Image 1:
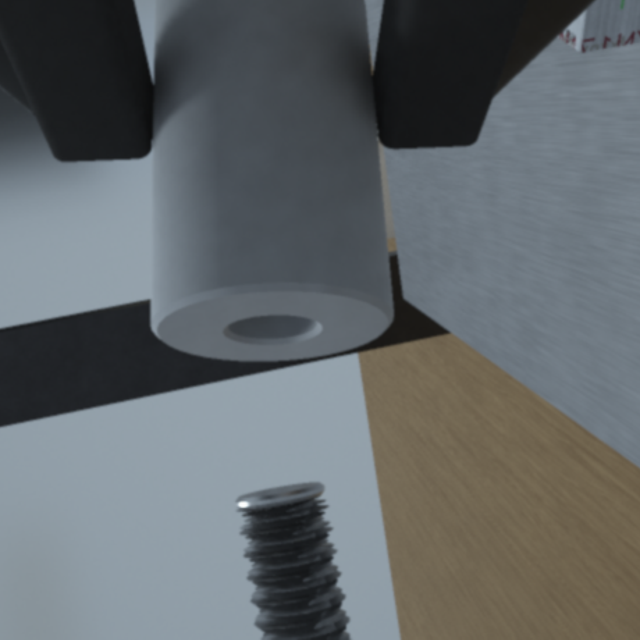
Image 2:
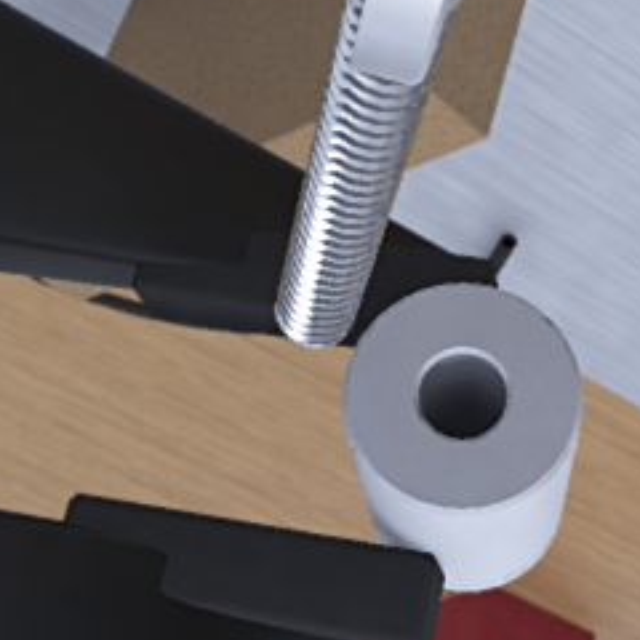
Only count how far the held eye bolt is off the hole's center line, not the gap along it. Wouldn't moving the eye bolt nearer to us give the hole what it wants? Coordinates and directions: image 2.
Yes

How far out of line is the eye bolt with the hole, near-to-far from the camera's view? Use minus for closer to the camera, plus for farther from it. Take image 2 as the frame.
+3.2 mm

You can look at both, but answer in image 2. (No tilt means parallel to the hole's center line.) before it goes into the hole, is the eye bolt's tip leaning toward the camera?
yes

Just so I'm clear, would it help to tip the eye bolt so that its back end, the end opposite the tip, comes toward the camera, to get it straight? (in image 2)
Yes

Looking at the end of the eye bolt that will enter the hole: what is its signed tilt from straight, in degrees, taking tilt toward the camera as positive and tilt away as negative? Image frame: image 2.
4°

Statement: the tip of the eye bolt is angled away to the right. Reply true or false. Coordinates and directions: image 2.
false

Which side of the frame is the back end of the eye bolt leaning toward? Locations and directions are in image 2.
Right

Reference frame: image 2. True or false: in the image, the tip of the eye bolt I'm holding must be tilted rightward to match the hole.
True

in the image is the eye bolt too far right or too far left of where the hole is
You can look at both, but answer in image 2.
too far left
